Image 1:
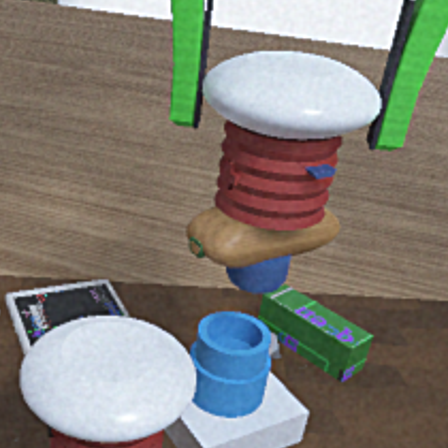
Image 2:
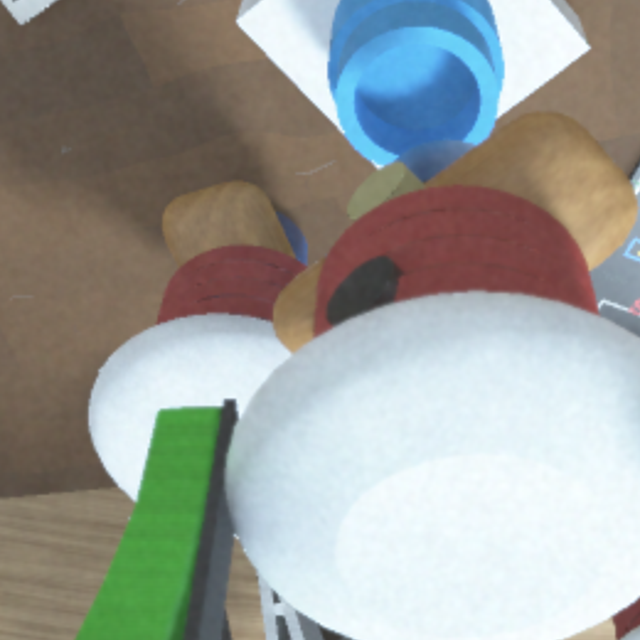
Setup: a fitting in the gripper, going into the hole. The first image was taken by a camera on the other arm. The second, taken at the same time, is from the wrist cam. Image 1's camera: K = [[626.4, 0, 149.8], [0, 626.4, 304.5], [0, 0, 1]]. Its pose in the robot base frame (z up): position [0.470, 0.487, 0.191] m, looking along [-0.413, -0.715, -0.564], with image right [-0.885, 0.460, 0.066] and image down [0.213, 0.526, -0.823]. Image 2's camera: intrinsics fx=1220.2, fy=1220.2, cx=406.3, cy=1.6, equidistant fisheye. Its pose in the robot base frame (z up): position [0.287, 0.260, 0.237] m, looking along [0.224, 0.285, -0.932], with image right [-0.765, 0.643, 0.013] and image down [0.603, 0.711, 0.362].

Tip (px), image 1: (254, 279)
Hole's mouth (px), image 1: (234, 332)
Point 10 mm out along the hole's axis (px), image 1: (238, 311)
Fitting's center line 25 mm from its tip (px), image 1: (266, 216)
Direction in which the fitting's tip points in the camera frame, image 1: [-0.07, 0.82, 0.56]
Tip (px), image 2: (445, 193)
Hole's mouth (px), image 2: (417, 102)
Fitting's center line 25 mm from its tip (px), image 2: (452, 285)
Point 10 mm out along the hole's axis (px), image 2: (418, 128)
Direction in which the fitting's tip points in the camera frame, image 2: [-0.01, -0.36, 0.93]
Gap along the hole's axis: 27 mm
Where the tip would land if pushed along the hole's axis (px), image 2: (439, 115)
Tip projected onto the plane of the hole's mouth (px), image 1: (243, 338)
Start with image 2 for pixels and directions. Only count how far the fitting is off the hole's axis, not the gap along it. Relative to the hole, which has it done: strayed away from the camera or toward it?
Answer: away
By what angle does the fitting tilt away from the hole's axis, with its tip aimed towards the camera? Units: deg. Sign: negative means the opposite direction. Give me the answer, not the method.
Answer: 0
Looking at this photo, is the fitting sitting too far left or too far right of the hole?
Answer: It's sitting too far right.
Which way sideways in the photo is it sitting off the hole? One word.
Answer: right
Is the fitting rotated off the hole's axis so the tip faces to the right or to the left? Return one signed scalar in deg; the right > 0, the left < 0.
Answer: 0
